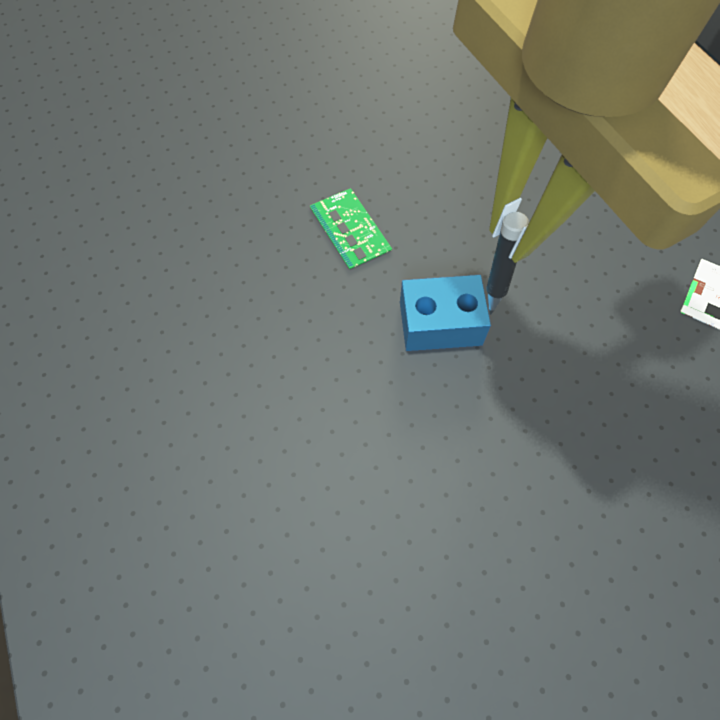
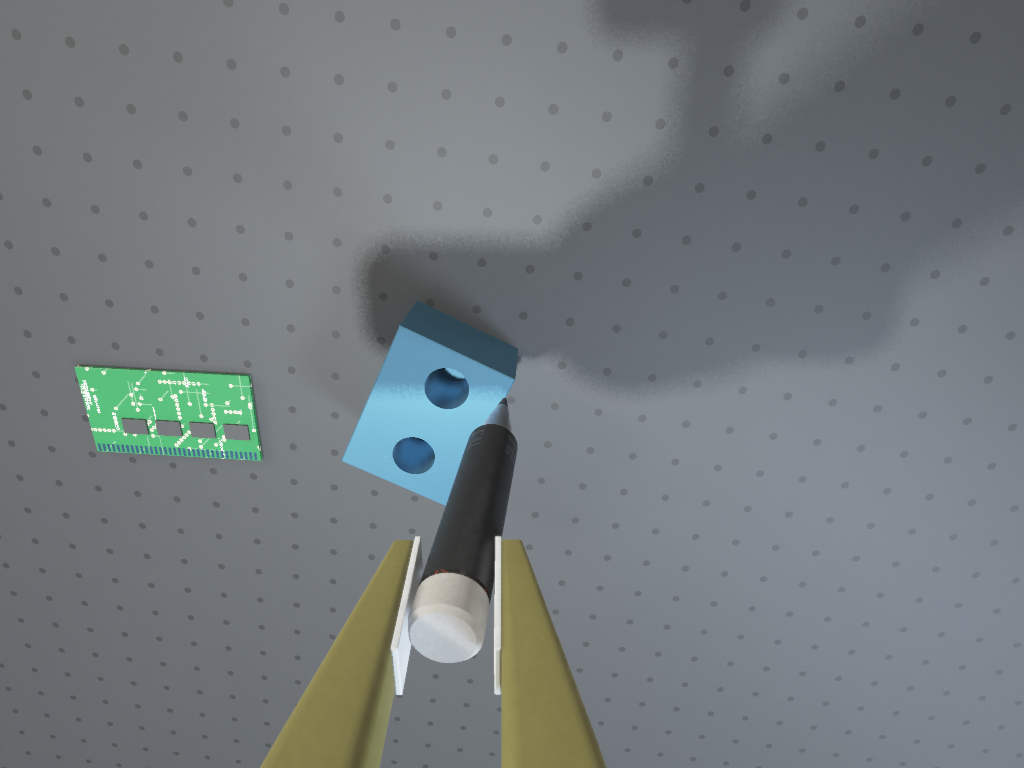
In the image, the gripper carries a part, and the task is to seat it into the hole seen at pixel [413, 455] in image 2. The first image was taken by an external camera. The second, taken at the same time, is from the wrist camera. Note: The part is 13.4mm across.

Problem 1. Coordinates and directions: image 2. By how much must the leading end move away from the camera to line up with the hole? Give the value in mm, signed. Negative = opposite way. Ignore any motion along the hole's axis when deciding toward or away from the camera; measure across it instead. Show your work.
Image 2: leading end at [504, 399], hole at [413, 455]
Image 1: leading end at [490, 313], hole at [425, 305]
Let g be the gap along the axis, d the offset away from image 2's camera, and s the offset to the right in image 2
s ≈ 24.0 mm
In image 2 it looks -25.6 mm out along the axis: 0.54 g + 0.84 d - 0.09 s = -25.6
In image 1 it looks 2.4 mm out along the axis: 0.52 g - 0.39 d - 0.76 s = 2.4
Solving: g = 12.7 mm, d = -36.0 mm
=> 36.0

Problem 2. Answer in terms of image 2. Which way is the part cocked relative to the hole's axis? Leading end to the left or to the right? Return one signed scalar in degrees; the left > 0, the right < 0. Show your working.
Leading end at [504, 399]
50 mm back along its center line: [480, 492]
If it were straight, that would be at [493, 490]
The difference has a component of 11.7 px to the left
At about 4.31 px/mm, that's 11.7 / 4.31 = 2.7 mm
Its rear end leans asin(2.7 / 50) = 3° that way, so its leading end points to the right
=> -3

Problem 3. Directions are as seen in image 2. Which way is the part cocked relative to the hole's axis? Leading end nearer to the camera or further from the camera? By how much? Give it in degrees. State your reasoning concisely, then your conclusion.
If it were straight, the part would be seen about 25° from end-on
It's seen about 27° from end-on
Its rear end leans 27 - 25 = 2° further from the camera, so its leading end points nearer to the camera
=> Nearer, 2°
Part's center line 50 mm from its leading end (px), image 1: [502, 268]
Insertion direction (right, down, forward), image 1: [0.00, 0.43, 0.90]
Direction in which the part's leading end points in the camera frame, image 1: [0.05, 0.46, 0.88]
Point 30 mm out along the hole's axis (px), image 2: [394, 506]
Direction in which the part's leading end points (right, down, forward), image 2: [0.11, -0.41, 0.90]
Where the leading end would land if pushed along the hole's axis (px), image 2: [506, 383]
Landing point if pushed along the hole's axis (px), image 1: [486, 323]
